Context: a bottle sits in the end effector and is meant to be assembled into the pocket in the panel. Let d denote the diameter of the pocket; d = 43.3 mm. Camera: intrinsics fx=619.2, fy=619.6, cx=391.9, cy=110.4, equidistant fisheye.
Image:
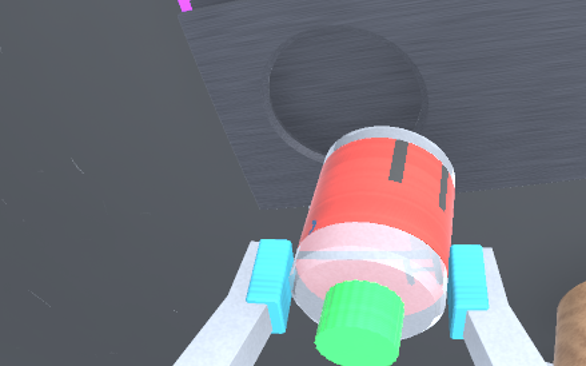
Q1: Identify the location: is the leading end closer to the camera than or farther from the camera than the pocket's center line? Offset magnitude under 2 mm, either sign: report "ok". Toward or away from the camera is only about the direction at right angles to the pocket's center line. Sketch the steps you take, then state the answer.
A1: Leading end at [389, 173], pocket at [342, 101]
Gap along the axis ≈ 11.5 mm
Pushed straight in, it lands at [393, 147]
Its miss has a component of 34.1 px farther from the camera
Scale that way ≈ 2.84 px/mm
Offset = 34.1 / 2.84 = 12.0 mm
Answer: Farther
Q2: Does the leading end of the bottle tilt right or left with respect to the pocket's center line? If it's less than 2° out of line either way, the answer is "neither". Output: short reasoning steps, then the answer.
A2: Leading end at [389, 173]
50 mm back along its center line: [360, 327]
If it were straight, that would be at [367, 323]
The difference has a component of 5.9 px left
At about 4.63 px/mm, that's 5.9 / 4.63 = 1.3 mm
Its tail end leans asin(1.3 / 50) = 1° that way, so its leading end points right
Answer: neither
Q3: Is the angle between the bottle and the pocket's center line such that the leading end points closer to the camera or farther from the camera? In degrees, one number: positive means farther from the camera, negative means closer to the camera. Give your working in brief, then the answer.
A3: Leading end at [389, 173]
50 mm back along its center line: [360, 327]
If it were straight, that would be at [367, 323]
The difference has a component of 5.6 px farther from the camera
At about 2.59 px/mm, that's 5.6 / 2.59 = 2.2 mm
Its tail end leans asin(2.2 / 50) = 3° that way, so its leading end points closer to the camera
Answer: -3
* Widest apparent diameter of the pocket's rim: 156 px
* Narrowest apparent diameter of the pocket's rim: 127 px
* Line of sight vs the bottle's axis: 44°
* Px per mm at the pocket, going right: 3.6
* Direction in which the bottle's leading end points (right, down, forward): [0.12, -0.60, 0.79]
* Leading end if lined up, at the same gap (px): [335, 126]
